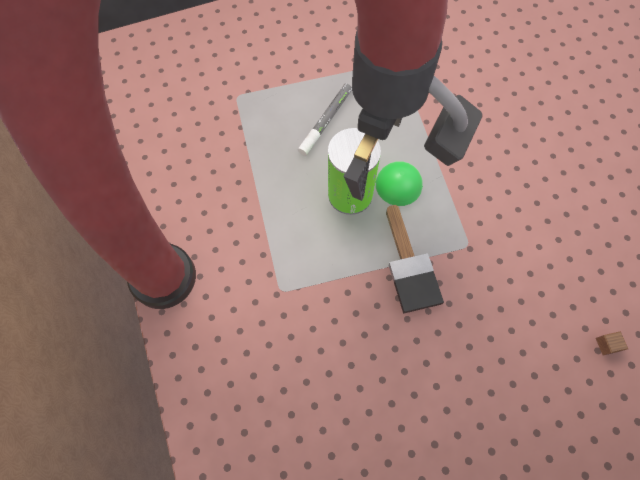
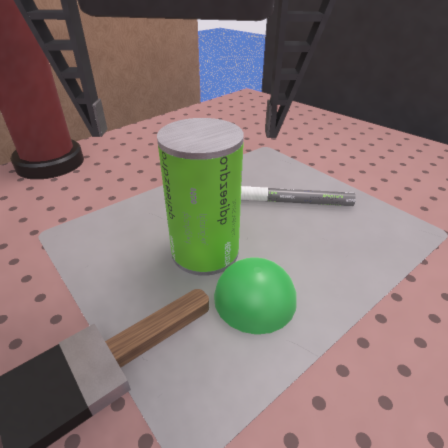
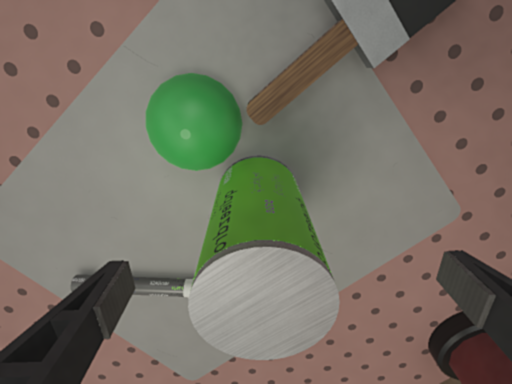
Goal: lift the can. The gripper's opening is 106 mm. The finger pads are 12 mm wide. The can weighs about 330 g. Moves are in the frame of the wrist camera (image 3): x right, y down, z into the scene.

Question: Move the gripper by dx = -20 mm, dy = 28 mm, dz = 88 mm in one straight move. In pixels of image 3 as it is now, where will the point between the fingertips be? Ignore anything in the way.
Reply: [241, 275]

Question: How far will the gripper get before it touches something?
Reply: All the way

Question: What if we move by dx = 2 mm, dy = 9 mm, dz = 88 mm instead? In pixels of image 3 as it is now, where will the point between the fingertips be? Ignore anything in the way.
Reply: [274, 247]

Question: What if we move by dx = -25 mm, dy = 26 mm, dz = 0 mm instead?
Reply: [214, 344]

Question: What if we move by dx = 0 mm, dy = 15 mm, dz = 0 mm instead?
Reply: [286, 314]

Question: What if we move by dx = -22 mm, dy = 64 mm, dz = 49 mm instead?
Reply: [233, 366]

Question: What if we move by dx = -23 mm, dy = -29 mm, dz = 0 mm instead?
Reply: [219, 185]

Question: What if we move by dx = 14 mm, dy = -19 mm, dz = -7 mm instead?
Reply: [332, 218]

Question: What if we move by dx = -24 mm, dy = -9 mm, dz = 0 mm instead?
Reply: [215, 242]

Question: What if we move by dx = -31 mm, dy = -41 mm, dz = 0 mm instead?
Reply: [195, 152]
